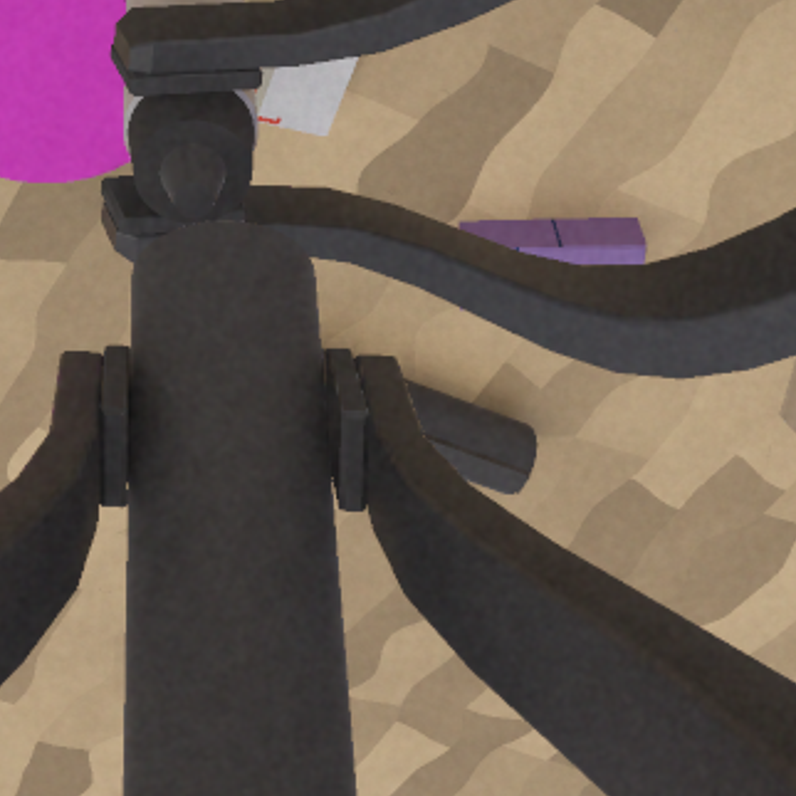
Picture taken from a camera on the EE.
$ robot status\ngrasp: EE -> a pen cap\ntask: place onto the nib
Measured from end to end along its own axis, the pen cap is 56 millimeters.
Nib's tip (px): [194, 200]
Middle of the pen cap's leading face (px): [223, 276]
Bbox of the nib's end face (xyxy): [174, 183, 214, 218]
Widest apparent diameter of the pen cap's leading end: 183 px
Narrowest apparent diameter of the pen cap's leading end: 112 px
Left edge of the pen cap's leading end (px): [131, 279]
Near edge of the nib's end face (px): [193, 183]
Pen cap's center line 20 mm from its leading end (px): [228, 458]
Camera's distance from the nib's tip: 16.9 cm
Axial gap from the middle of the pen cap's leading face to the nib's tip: 0.0086 m
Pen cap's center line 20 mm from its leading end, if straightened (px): [232, 405]
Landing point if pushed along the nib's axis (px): [219, 229]
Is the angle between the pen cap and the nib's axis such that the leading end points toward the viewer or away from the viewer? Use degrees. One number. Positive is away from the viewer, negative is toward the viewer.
-19.1
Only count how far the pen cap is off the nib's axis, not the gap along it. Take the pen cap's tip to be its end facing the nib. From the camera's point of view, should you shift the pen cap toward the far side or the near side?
The near side
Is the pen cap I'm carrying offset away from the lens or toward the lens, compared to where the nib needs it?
It's offset away from the lens.
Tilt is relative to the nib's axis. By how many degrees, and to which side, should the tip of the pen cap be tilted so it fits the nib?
1.7° to the left
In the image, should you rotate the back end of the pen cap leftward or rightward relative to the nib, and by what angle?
Rightward, 1.7°
